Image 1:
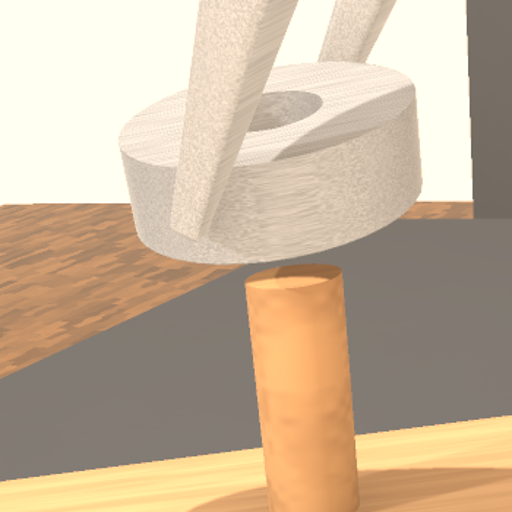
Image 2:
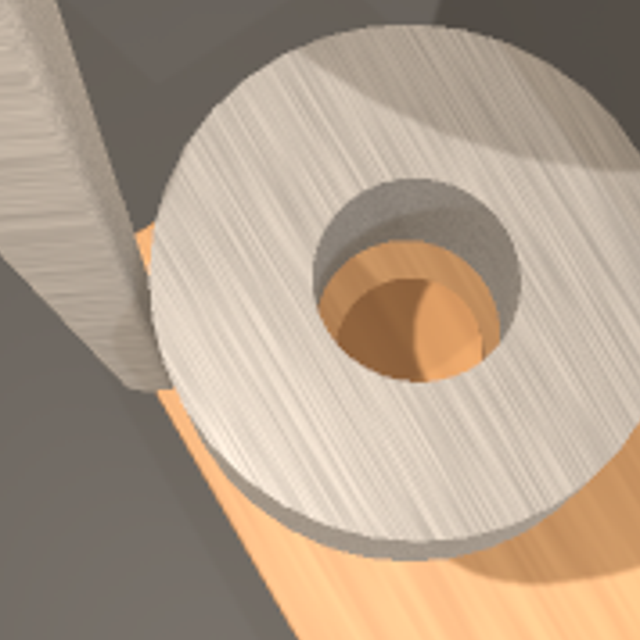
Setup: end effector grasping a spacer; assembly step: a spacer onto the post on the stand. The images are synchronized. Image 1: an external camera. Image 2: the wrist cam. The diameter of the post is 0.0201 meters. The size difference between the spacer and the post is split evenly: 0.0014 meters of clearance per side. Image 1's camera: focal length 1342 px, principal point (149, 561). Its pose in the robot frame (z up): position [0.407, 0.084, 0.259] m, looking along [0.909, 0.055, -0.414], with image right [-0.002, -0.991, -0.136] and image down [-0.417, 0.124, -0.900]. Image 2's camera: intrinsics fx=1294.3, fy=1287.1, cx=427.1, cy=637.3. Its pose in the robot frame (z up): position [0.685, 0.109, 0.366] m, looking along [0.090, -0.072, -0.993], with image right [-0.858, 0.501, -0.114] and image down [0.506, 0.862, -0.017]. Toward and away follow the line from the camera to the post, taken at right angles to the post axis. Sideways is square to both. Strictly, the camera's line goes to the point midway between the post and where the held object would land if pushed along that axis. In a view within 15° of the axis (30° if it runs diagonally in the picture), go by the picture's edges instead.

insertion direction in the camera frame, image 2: [0.11, 0.02, 0.99]
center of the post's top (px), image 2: (407, 351)
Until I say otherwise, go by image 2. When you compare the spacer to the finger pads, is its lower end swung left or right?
left
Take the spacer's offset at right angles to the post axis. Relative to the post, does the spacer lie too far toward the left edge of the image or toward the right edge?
It lies too far toward the right edge.
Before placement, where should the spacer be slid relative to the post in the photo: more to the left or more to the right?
It should be slid more to the left.
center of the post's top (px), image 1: (293, 276)
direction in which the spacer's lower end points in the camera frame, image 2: [-0.07, 0.06, 1.00]
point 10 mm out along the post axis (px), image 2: (397, 332)
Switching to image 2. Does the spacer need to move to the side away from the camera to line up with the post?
Yes
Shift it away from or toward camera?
Away
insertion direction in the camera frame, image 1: [0.14, 0.90, 0.41]
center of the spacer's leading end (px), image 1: (276, 203)
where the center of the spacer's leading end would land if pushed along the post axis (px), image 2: (422, 359)
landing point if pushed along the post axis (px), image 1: (284, 278)
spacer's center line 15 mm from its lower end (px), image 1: (266, 129)
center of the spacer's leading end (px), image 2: (408, 330)
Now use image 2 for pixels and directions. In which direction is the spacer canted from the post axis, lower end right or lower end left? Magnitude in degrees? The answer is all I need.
left, 10°
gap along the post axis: 15.4 mm
